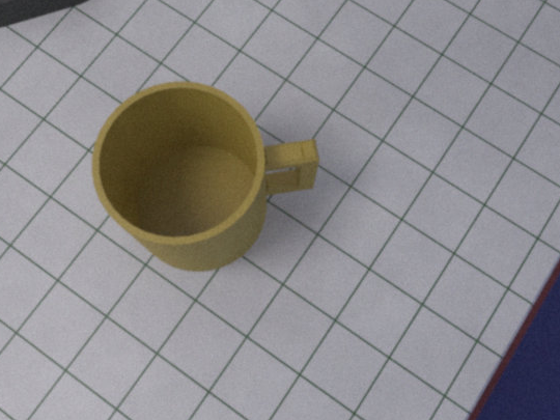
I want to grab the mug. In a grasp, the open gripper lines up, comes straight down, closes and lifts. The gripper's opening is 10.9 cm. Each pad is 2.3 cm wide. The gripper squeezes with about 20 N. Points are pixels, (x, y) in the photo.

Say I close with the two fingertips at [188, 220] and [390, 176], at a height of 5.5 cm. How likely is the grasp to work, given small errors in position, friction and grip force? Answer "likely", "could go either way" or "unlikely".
likely
